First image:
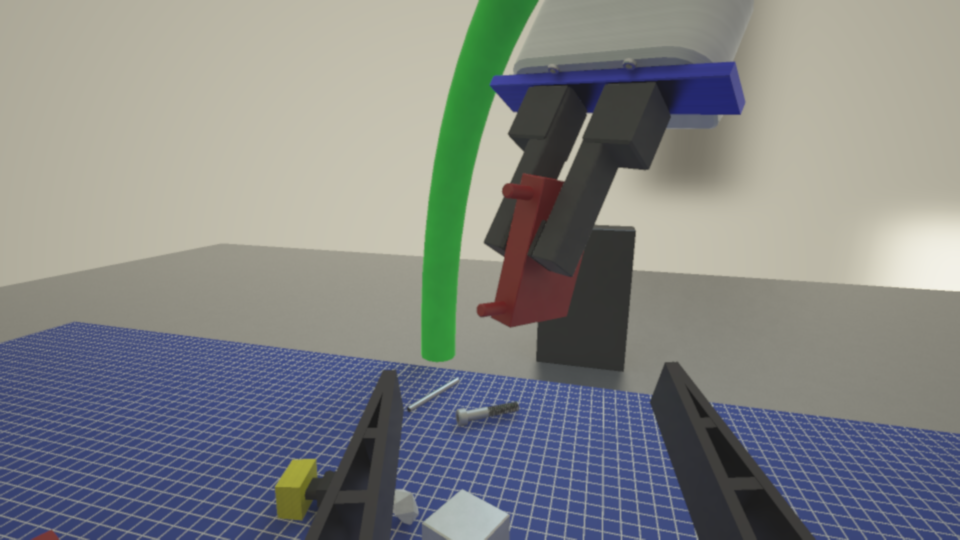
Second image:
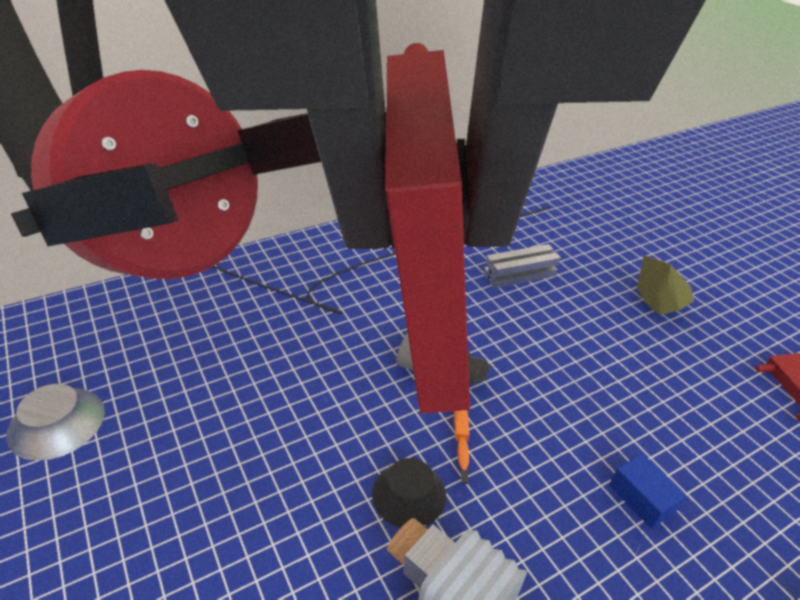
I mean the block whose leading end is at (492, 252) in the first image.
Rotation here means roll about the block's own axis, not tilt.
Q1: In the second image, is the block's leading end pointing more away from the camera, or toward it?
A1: away

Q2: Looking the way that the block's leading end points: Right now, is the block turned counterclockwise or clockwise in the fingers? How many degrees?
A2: 4° counterclockwise
